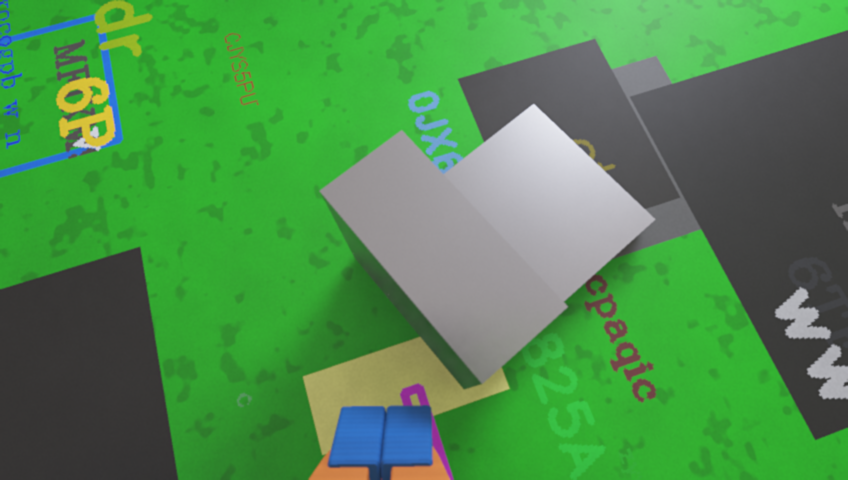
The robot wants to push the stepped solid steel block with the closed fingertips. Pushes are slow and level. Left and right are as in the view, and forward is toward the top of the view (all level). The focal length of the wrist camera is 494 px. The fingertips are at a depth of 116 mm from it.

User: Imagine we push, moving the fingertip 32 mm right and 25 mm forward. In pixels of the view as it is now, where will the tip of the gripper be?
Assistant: (519, 312)

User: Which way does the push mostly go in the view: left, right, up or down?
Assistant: right

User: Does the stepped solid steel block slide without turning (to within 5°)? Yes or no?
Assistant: No

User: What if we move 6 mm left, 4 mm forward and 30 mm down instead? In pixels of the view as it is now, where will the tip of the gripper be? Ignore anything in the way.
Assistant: (375, 399)

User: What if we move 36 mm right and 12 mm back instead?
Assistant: (543, 476)

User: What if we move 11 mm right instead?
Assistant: (431, 417)

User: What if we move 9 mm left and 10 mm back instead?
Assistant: (346, 465)

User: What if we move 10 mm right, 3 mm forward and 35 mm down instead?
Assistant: (428, 401)

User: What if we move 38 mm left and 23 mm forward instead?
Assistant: (237, 319)

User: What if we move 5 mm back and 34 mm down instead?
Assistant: (395, 431)

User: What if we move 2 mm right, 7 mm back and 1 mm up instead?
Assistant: (392, 448)
